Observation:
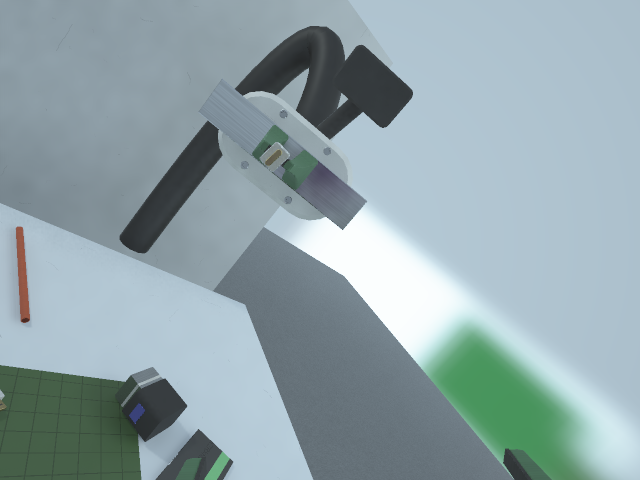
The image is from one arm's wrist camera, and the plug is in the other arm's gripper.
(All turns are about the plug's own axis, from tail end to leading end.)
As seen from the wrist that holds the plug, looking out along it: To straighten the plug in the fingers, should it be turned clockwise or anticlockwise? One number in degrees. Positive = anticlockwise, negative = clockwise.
-9

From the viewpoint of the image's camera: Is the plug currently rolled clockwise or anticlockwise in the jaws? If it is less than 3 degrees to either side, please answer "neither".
clockwise

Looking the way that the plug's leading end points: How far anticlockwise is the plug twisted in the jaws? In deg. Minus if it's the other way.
9
